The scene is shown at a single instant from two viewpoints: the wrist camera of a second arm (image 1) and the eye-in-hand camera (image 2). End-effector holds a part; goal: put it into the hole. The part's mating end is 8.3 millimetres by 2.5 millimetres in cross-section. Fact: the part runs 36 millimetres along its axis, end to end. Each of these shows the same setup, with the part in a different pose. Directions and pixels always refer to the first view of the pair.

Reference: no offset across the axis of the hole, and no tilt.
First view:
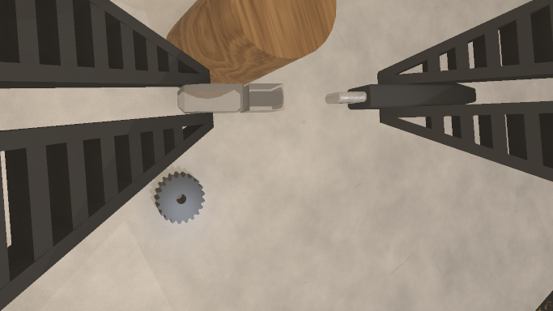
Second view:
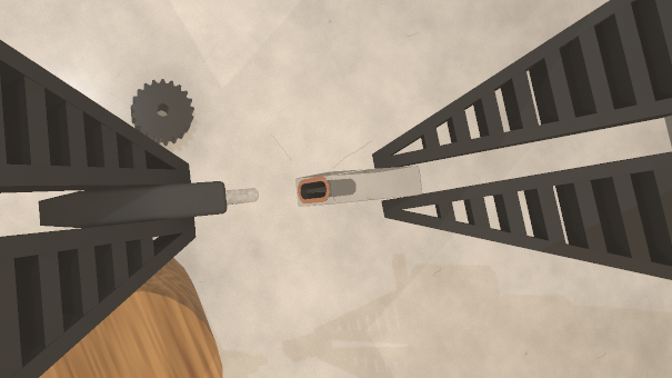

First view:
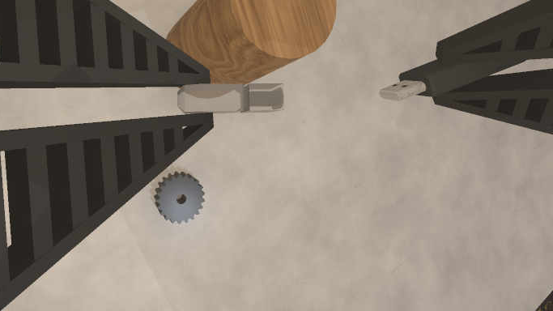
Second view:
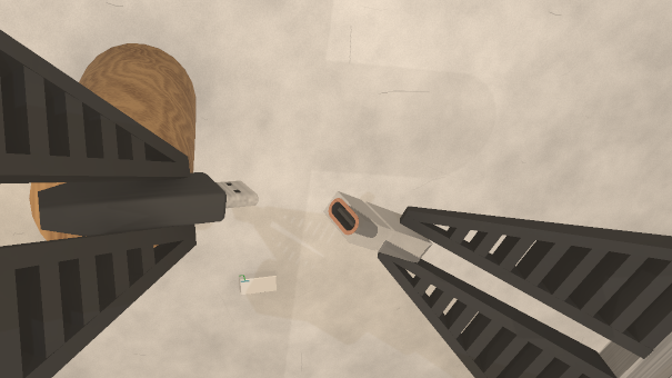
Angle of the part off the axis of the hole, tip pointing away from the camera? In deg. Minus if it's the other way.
4
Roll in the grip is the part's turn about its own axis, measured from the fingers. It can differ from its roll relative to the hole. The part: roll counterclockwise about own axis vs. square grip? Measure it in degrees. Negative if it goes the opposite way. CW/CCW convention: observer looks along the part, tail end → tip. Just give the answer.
-26
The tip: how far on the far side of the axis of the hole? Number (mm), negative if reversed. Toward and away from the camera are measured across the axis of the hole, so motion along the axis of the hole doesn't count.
-3.6
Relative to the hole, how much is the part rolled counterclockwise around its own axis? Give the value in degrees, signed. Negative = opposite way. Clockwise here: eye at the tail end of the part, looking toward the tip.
11
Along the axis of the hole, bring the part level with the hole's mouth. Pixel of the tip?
[281, 96]

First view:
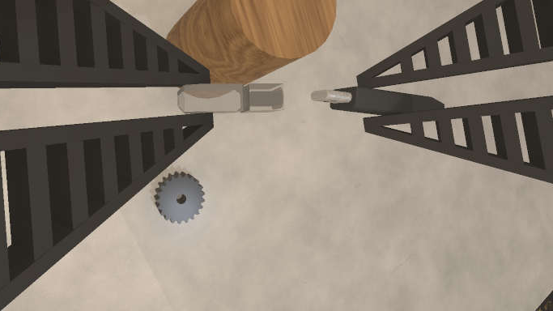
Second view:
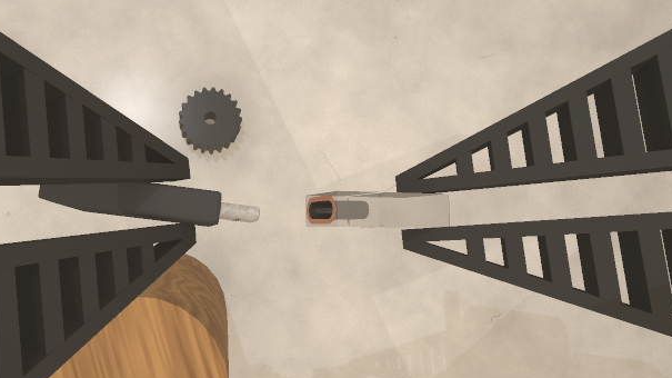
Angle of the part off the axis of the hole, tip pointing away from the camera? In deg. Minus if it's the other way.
-7
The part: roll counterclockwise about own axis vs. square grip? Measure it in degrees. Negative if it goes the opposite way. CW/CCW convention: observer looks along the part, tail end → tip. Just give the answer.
3
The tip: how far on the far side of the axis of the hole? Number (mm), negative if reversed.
2.2
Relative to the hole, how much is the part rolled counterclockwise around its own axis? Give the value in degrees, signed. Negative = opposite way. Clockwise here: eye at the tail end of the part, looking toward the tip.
2
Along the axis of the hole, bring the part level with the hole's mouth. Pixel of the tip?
[274, 95]
